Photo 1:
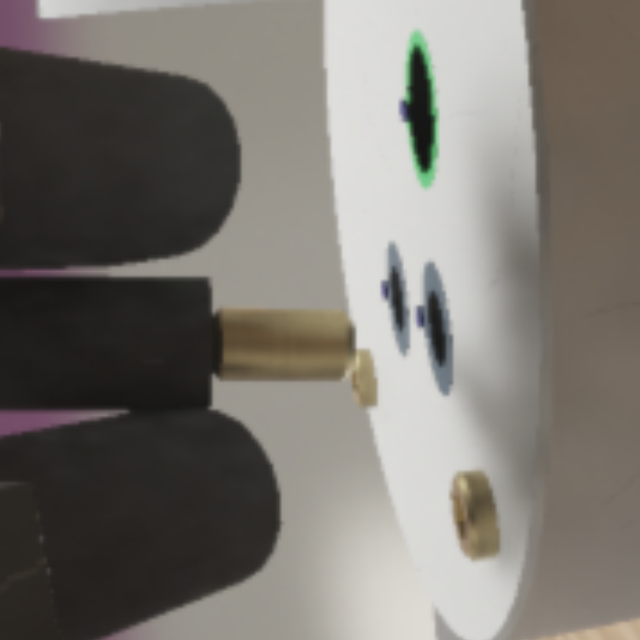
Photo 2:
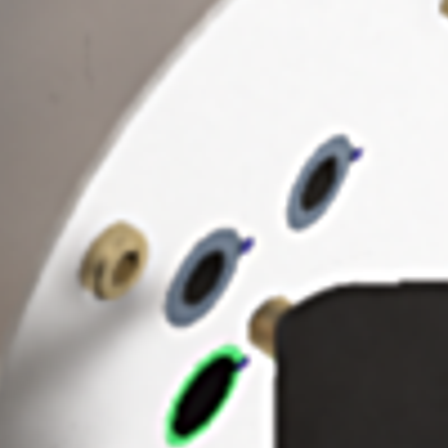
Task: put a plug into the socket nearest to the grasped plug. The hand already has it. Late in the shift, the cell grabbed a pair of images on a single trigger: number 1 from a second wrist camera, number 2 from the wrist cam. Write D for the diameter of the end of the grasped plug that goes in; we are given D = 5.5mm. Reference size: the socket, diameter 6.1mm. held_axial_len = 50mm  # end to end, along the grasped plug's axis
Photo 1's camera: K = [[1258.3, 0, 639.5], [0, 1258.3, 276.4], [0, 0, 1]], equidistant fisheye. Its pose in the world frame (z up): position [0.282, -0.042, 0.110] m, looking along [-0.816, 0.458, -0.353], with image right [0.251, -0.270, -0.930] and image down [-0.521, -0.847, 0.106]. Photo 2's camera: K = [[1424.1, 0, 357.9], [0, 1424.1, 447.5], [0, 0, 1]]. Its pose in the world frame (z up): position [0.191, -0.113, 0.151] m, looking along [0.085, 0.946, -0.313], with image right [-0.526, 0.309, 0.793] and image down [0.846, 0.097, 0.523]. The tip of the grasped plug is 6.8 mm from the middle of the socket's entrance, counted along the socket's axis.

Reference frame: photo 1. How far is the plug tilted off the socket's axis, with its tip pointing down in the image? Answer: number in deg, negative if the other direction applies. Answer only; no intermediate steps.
7
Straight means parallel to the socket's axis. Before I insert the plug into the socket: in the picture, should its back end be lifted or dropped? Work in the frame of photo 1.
Dropped
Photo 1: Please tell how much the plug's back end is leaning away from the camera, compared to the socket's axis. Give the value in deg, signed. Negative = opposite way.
-2
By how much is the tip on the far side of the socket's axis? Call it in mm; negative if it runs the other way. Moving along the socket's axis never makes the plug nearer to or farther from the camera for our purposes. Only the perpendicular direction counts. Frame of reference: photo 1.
-0.2
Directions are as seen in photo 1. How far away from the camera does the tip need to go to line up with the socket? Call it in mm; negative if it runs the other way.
0.2
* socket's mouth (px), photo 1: [437, 328]
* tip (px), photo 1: [352, 344]
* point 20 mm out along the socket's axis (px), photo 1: [181, 358]
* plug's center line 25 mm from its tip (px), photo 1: [25, 343]
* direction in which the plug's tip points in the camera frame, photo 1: [0.93, 0.01, 0.38]
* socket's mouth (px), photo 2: [203, 278]
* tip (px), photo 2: [259, 313]
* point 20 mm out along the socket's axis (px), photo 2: [379, 390]
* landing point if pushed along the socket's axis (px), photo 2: [201, 276]
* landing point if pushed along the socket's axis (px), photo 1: [438, 334]
